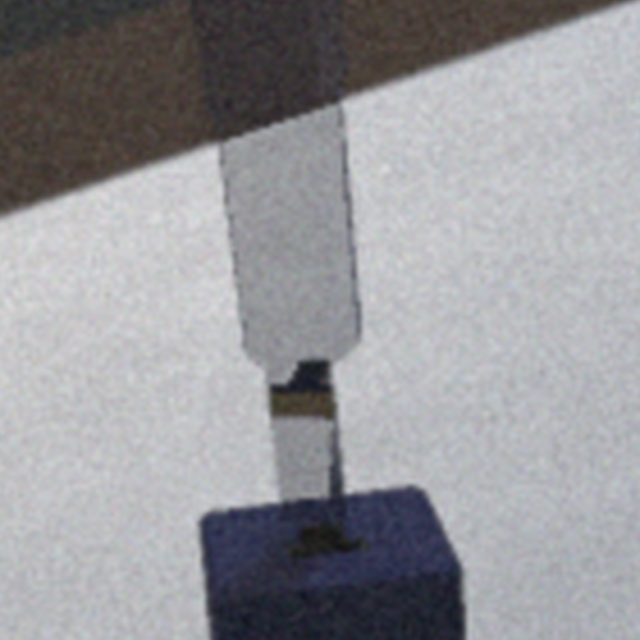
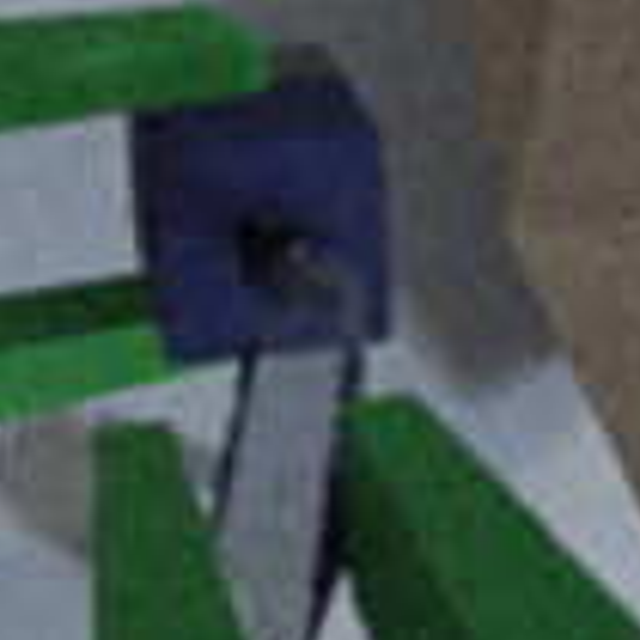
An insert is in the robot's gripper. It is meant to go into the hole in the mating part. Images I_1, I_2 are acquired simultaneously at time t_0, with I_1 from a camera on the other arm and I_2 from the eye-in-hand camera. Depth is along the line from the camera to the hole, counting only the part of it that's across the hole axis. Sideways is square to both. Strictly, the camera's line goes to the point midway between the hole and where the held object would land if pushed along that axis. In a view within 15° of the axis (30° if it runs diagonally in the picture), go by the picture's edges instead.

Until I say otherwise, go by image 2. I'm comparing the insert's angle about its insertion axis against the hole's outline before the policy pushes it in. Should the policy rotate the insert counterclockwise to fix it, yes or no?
Yes.
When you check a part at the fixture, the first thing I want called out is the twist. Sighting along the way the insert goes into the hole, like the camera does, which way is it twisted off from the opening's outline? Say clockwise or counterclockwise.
clockwise
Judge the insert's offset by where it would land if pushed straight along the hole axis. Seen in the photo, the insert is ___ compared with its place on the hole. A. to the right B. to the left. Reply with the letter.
A
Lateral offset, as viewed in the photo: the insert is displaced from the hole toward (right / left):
Right
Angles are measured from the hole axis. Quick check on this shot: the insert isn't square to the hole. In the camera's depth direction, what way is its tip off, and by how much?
Away from the camera, 6.5°
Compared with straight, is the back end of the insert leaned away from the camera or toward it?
Toward the camera
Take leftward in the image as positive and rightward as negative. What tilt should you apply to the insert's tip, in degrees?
9.0°
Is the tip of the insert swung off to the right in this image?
Yes.
